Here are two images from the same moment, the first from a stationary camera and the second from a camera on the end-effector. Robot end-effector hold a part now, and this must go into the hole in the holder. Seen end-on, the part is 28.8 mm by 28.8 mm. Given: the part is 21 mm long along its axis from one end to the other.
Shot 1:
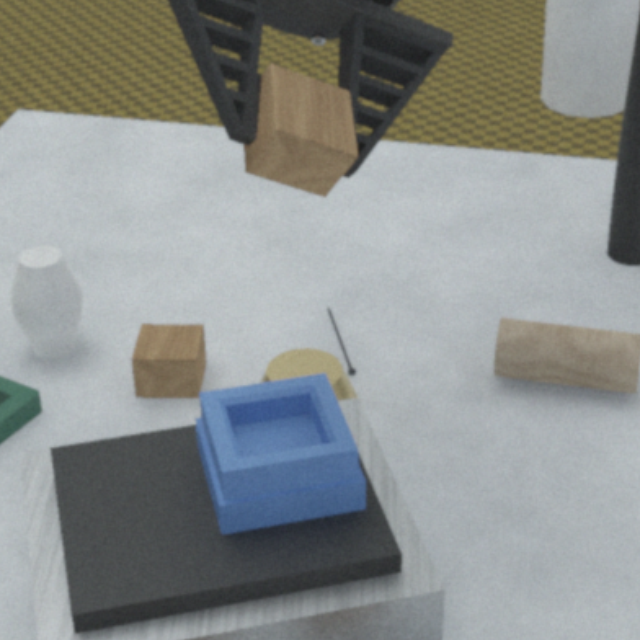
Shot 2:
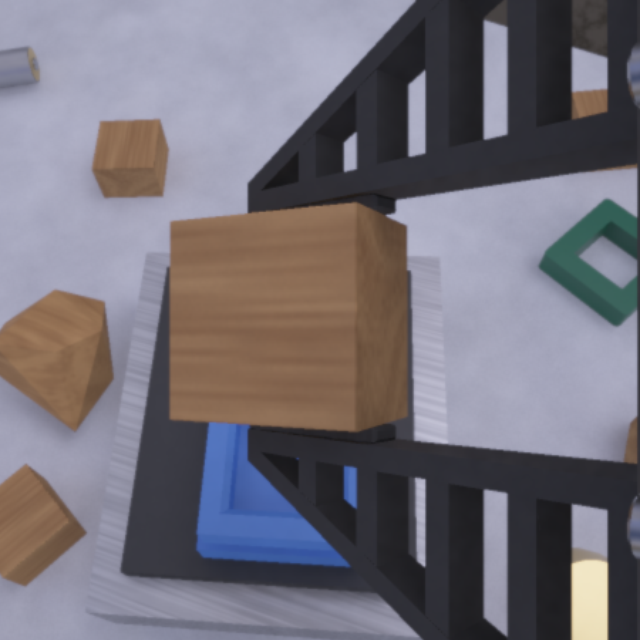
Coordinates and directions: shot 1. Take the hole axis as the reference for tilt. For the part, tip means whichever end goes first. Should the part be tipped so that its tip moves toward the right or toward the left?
Its tip should move toward the right.
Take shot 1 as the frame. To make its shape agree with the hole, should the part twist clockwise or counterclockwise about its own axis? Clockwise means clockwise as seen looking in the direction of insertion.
counterclockwise
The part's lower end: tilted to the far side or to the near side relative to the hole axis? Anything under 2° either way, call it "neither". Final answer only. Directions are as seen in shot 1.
far side
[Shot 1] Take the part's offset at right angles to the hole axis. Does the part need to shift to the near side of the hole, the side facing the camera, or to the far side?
near
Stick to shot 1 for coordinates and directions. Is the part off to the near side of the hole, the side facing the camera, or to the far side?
far
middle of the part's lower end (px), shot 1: (282, 152)
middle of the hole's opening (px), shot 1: (276, 420)
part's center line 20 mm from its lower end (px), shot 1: (312, 112)
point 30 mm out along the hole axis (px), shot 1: (273, 349)
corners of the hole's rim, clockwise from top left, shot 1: (224, 401), (309, 388), (330, 439), (240, 454)
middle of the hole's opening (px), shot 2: (286, 455)
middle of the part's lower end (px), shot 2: (320, 322)
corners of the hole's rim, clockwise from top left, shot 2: (237, 402), (343, 406), (340, 513), (227, 507)
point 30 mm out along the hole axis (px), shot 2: (280, 419)
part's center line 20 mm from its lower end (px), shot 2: (260, 319)
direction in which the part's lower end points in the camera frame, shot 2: [0.49, 0.00, 0.87]
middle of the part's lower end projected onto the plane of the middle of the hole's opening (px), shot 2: (325, 485)
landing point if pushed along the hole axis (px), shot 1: (292, 398)
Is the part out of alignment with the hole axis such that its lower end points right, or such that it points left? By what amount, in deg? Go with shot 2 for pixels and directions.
right, 26°
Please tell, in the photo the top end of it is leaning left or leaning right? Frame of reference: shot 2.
left
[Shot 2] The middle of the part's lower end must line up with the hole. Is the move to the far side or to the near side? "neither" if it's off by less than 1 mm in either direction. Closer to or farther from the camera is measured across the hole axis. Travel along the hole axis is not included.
far side
